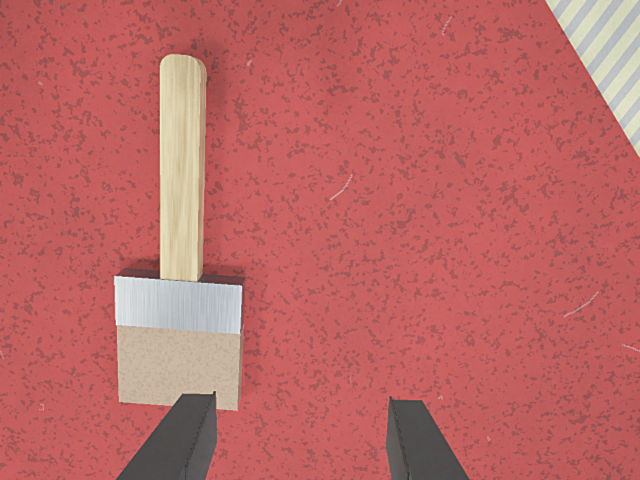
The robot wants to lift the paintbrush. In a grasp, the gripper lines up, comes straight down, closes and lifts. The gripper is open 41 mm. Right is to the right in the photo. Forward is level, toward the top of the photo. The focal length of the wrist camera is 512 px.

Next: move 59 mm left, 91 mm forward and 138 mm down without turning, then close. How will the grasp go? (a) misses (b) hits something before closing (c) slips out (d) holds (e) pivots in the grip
d

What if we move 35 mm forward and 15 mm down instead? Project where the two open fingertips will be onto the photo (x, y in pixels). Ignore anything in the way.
(221, 256) and (384, 261)

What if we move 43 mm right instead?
(395, 417) and (566, 422)

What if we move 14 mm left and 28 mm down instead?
(189, 359) and (329, 363)

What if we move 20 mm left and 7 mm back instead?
(135, 440) and (303, 445)

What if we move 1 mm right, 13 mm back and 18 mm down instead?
(235, 420) and (381, 424)

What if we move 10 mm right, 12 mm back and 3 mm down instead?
(263, 451) and (425, 456)
